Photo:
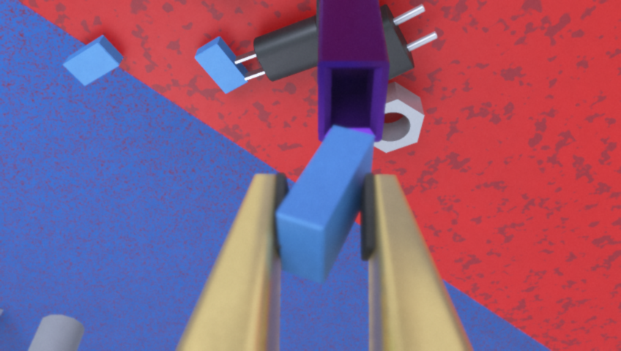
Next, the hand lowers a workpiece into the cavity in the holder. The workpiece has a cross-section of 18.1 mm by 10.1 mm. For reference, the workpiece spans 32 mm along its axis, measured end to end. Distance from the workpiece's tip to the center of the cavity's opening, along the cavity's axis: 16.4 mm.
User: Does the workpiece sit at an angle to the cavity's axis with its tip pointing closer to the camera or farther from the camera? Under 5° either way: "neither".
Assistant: neither

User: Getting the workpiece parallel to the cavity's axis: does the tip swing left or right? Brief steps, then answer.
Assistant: Tip at (353, 158)
30 mm back along its center line: (303, 246)
If it were straight, that would be at (358, 256)
The difference has a component of 54.9 px left
At about 4.92 px/mm, that's 54.9 / 4.92 = 11.2 mm
Its rear end leans asin(11.2 / 30) = 22° that way, so its tip points right
Answer: left

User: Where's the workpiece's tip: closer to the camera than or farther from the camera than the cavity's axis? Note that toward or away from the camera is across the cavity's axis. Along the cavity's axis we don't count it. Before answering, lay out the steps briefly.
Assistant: Tip at (353, 158), cavity at (351, 104)
Gap along the axis ≈ 16.4 mm
Pushed straight in, it lands at (350, 117)
Its miss has a component of 13.6 px farther from the camera
Scale that way ≈ 3.06 px/mm
Offset = 13.6 / 3.06 = 4.4 mm
Answer: farther

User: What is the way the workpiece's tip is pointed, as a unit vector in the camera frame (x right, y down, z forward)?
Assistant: [0.40, -0.62, 0.67]
